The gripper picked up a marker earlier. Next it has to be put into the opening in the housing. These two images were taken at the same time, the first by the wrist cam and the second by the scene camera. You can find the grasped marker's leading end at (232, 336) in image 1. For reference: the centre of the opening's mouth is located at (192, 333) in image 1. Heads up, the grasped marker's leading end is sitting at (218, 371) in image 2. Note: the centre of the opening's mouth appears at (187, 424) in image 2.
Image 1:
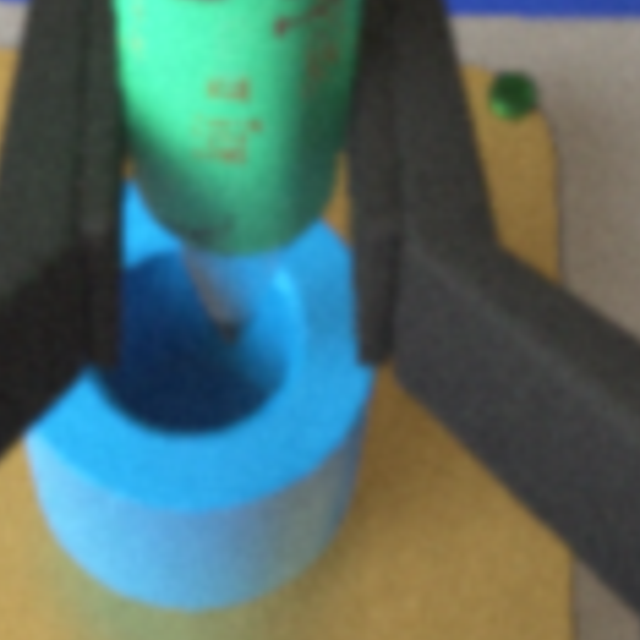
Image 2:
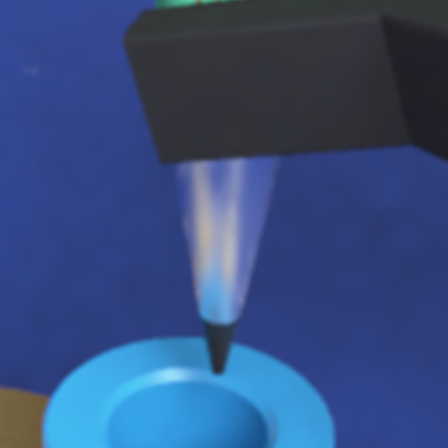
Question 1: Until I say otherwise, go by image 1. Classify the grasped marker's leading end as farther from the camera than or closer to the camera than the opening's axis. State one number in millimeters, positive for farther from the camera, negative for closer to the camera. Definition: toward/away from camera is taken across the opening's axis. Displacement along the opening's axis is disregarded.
-3
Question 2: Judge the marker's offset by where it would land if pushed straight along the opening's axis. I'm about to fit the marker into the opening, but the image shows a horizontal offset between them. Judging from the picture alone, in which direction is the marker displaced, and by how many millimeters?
Right, 4 mm.
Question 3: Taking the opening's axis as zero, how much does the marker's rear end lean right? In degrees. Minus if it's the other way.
0
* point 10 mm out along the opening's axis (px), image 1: (191, 292)
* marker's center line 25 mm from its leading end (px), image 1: (234, 221)
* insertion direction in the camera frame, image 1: [0.00, 0.60, 0.80]
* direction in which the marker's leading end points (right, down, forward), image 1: [0.00, 0.60, 0.80]
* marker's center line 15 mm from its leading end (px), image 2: (221, 269)
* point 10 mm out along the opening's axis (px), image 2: (189, 359)
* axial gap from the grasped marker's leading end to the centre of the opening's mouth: 6 mm
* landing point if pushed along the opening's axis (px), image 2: (216, 410)
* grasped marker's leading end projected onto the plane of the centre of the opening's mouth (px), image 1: (231, 360)
